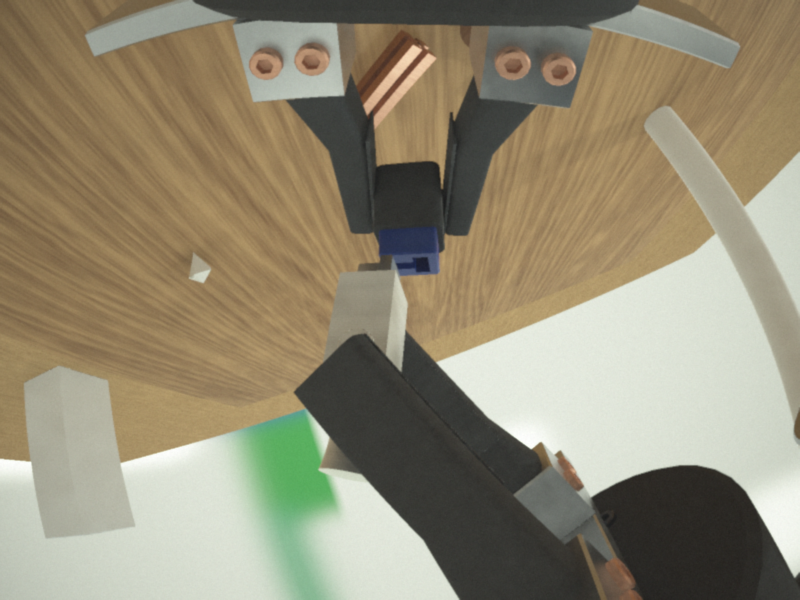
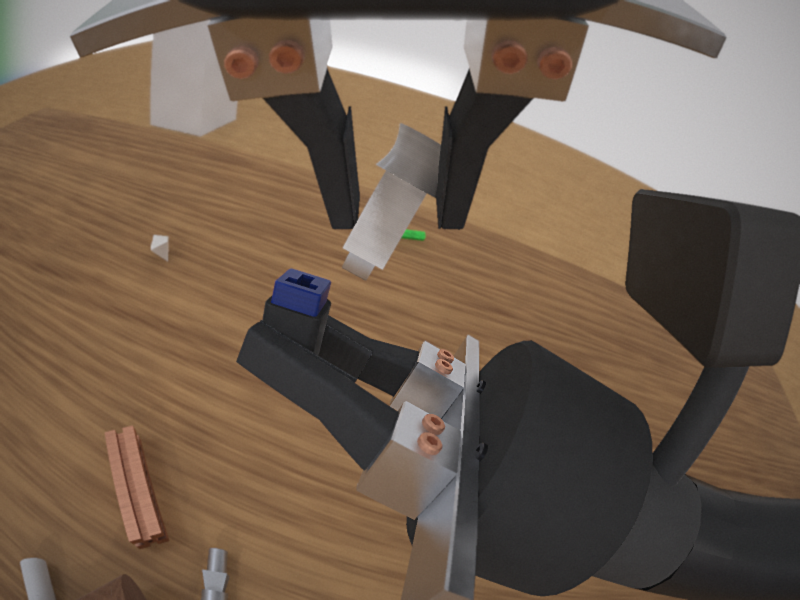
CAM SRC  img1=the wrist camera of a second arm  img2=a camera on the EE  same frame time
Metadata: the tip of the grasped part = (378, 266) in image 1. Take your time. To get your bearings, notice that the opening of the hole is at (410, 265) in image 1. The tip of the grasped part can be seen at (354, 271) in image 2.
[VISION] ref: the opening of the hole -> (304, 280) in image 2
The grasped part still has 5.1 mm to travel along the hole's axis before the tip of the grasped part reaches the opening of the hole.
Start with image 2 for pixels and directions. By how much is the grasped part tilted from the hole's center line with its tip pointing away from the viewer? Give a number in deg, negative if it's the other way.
-1
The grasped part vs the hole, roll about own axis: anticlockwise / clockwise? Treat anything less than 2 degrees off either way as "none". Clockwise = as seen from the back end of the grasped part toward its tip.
Anticlockwise
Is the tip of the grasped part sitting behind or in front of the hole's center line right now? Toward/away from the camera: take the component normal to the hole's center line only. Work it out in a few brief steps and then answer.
Image 2: tip at (354, 271), hole at (304, 280)
Image 1: tip at (378, 266), hole at (410, 265)
Let g be the gap along the axis, d the offset away from image 2's camera, and s the offset to the right in image 2
s ≈ 12.7 mm
In image 2 it looks 5.6 mm out along the axis: 0.93 g + 0.36 d - 0.02 s = 5.6
In image 1 it looks -6.4 mm across the axis (right is positive): -0.97 d - 0.26 s = -6.4
Solving: g = 5.1 mm, d = 3.2 mm
=> Behind
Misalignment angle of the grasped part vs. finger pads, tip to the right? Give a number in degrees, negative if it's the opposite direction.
-30
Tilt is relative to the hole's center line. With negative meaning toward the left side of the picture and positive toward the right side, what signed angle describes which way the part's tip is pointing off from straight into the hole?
-13°
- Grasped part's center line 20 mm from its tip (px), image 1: (365, 359)
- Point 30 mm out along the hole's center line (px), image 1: (411, 397)
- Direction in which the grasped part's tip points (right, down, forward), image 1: [0.09, -0.86, 0.51]
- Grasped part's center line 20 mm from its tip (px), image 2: (390, 207)
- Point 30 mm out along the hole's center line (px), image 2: (332, 171)
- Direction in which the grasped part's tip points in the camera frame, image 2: [-0.50, 0.83, 0.27]
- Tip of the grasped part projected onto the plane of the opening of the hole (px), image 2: (350, 287)
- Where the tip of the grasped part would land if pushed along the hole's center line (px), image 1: (379, 243)
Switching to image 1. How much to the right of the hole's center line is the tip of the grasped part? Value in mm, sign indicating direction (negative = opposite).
-6.9
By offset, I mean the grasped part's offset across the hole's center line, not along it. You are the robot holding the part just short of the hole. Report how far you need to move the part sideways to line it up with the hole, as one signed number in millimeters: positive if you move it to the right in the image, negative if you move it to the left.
+6.9 mm
